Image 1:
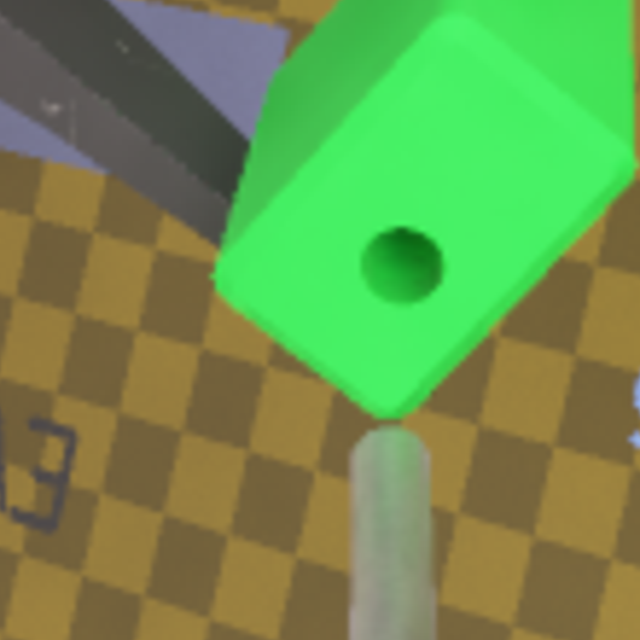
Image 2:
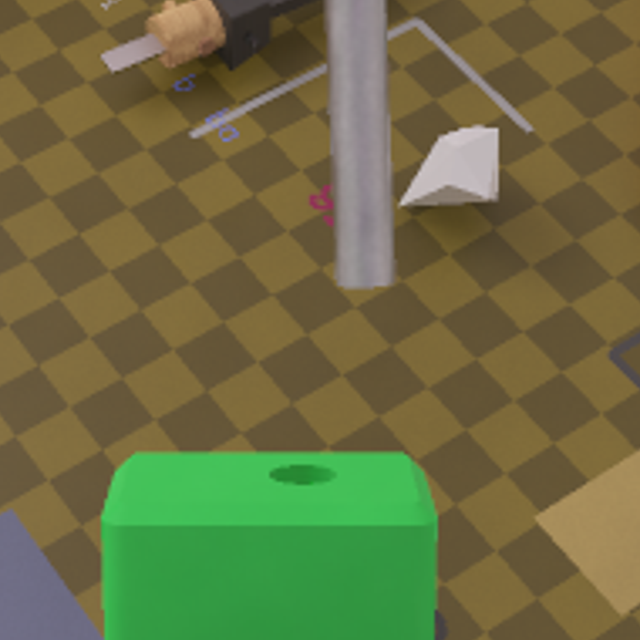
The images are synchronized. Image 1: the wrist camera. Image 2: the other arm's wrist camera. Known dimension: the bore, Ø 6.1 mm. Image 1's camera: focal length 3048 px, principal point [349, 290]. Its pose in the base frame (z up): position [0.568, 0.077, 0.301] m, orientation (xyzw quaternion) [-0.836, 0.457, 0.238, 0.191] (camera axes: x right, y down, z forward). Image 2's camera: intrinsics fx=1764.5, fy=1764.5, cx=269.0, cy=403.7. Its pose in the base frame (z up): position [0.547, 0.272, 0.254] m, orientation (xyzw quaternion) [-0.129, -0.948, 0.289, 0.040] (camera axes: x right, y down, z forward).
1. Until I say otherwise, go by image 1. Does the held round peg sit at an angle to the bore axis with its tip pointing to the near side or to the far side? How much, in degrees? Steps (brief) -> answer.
If it were straight, the held round peg would be seen about 27° from end-on
It's seen about 27° from end-on
Its tail end leans 27 - 27 = 0°
So: 0°
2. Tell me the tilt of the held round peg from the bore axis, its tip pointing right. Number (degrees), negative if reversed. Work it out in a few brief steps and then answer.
Tip at [390, 461]
20 mm back along its center line: [393, 606]
If it were straight, that would be at [370, 607]
The difference has a component of 22.4 px right
At about 16.06 px/mm, that's 22.4 / 16.06 = 1.4 mm
Its tail end leans asin(1.4 / 20) = 4° that way, so its tip points left
So: -4
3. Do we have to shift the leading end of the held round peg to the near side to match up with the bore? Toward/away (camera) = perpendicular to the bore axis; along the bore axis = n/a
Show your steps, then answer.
Image 1: tip at [390, 461], bore at [402, 266]
Image 2: tip at [365, 283], bore at [303, 474]
Let g be the gap along the axis, d the offset away from image 1's camera, and s the offset to the right in image 1
s ≈ 1.1 mm
In image 1 it looks 13.3 mm out along the axis: 0.4 g + 0.92 d - 0.01 s = 13.3
In image 2 it looks 17.1 mm out along the axis: 0.96 g + 0.16 d + 0.24 s = 17.1
Solving: g = 16.3 mm, d = 7.4 mm
So: yes
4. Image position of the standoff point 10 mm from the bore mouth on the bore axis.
[393, 323]
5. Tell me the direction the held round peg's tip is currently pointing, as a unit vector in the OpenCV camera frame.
[0.01, -0.40, 0.92]
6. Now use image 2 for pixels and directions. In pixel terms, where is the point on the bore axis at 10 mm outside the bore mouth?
[303, 364]
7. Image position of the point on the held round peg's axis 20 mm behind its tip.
[357, 55]
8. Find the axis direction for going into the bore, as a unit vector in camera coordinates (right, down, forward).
[0.00, 0.97, 0.25]
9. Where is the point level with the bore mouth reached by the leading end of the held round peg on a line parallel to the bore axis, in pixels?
[363, 459]
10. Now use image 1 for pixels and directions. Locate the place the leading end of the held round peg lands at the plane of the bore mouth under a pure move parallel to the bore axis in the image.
[404, 360]
